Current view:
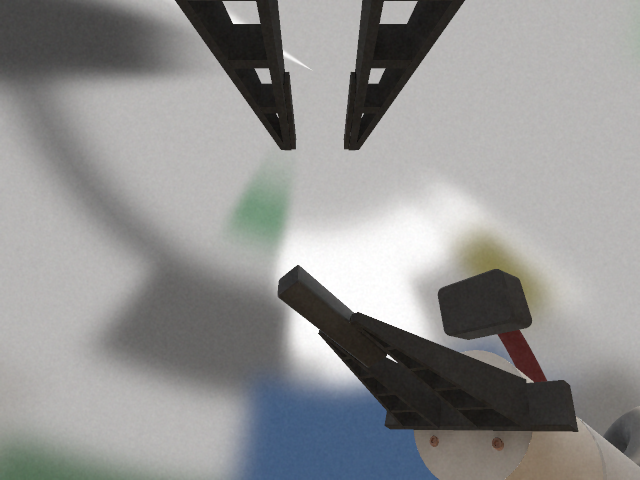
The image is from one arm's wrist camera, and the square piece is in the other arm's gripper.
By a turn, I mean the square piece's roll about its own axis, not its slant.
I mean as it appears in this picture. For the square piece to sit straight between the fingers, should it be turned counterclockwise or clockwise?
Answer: Clockwise
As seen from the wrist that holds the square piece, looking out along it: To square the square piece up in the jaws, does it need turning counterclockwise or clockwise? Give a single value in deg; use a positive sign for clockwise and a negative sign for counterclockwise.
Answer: -28
